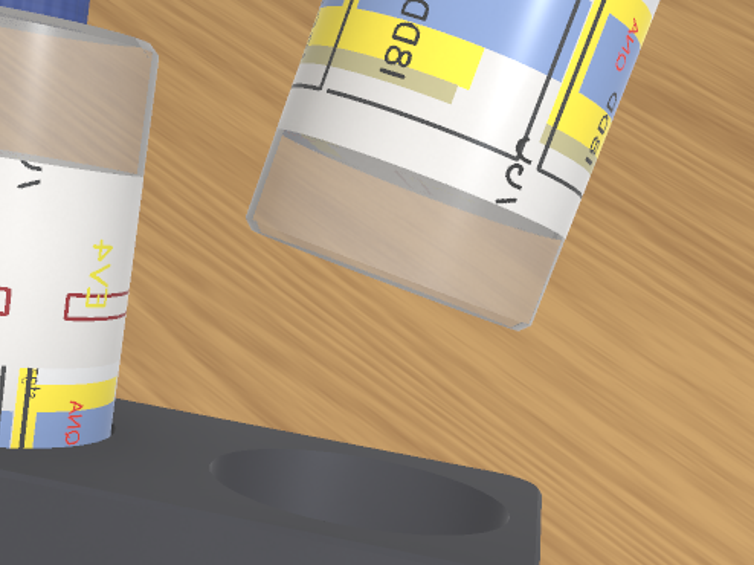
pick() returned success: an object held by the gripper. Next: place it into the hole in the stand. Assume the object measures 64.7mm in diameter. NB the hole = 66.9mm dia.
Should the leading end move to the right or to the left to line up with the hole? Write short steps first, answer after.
Leading end at (385, 280), hole at (359, 488)
Gap along the axis ≈ 45.8 mm
Pushed straight in, it lands at (350, 486)
Its miss has a component of 10.1 px to the left
Scale that way ≈ 4.53 px/mm
Offset = 10.1 / 4.53 = 2.2 mm
Answer: Right
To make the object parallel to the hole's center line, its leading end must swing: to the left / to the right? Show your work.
Leading end at (385, 280)
50 mm back along its center line: (470, 52)
If it were straight, that would be at (426, 38)
The difference has a component of 45.9 px to the right
At about 4.84 px/mm, that's 45.9 / 4.84 = 9.5 mm
Its rear end leans asin(9.5 / 50) = 11° that way, so its leading end points to the left
Answer: Right
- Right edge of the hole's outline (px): (508, 513)
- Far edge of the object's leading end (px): (384, 278)
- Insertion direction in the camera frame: [-0.16, 0.96, 0.21]
